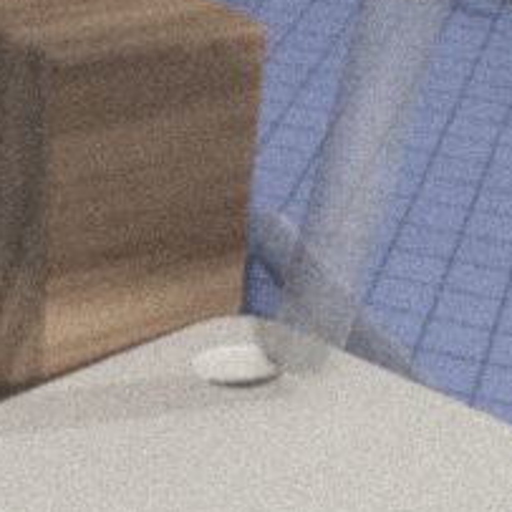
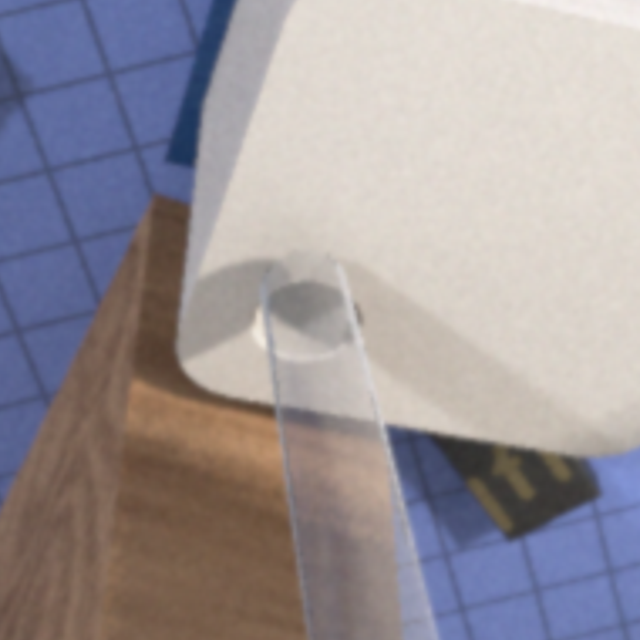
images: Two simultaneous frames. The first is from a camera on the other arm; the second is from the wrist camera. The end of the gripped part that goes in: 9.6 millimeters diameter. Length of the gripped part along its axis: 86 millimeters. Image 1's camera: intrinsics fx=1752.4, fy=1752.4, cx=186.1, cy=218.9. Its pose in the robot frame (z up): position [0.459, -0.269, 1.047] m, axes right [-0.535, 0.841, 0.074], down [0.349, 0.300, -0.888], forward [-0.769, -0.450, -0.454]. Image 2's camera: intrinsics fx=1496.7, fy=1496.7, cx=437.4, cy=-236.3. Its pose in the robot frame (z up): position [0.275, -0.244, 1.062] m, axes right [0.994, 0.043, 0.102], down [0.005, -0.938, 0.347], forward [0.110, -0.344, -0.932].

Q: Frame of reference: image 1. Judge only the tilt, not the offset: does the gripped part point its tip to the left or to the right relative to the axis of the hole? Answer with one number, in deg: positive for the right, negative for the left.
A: -11

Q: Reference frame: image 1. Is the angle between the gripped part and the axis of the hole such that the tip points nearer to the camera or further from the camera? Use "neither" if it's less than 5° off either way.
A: further

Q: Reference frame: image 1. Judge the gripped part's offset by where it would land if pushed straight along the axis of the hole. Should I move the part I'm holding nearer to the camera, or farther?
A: I should move it farther.

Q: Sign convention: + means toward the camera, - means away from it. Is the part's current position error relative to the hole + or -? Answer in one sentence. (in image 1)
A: The error is +.

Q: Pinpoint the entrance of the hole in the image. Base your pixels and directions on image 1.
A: (239, 366)

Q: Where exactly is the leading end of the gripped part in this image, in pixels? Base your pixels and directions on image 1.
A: (303, 356)

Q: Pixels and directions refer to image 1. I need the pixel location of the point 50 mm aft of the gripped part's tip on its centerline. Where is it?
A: (395, 34)

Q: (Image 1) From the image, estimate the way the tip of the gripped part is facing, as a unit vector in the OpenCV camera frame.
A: [-0.17, 0.79, 0.59]

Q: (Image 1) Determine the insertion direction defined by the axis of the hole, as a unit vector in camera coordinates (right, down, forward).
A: [0.00, 0.93, 0.38]

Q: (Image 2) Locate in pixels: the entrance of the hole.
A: (306, 322)

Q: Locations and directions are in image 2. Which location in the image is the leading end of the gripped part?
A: (303, 286)

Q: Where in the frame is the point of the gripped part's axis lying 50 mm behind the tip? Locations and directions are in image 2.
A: (368, 617)

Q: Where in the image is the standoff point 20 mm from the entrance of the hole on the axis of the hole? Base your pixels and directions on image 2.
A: (304, 473)

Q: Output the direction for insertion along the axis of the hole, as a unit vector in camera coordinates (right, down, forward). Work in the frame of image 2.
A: [-0.07, -0.45, 0.89]

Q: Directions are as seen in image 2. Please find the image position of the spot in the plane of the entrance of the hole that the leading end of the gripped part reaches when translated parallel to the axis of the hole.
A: (303, 260)

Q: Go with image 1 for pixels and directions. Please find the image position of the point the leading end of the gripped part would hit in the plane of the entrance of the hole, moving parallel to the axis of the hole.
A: (302, 382)
